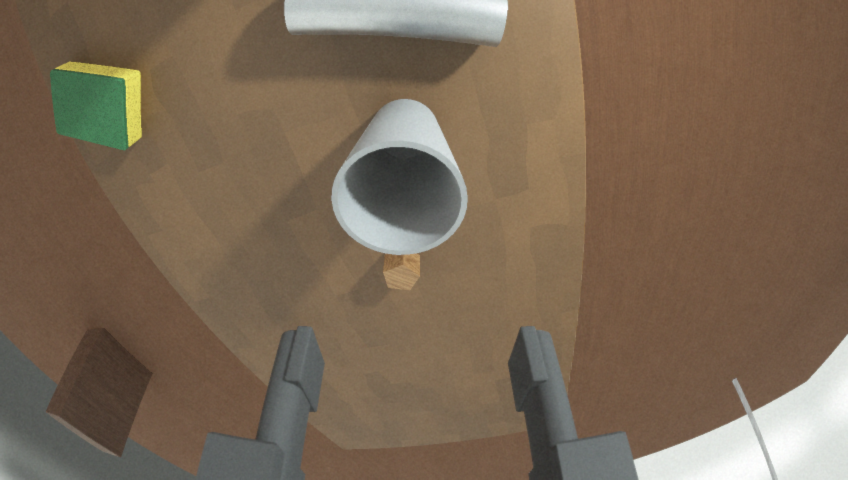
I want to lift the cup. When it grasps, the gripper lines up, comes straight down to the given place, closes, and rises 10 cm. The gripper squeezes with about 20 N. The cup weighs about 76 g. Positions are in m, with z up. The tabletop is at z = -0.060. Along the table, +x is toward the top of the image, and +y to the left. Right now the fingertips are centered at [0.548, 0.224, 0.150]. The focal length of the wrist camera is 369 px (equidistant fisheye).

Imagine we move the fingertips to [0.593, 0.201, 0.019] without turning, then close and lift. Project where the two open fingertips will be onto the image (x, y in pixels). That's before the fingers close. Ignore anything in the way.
[394, 100] and [515, 104]

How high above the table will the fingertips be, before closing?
0.079 m

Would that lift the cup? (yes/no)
no

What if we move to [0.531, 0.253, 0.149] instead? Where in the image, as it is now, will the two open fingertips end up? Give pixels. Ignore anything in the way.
[261, 363] and [431, 370]

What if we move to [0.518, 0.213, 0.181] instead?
[353, 455] and [535, 449]
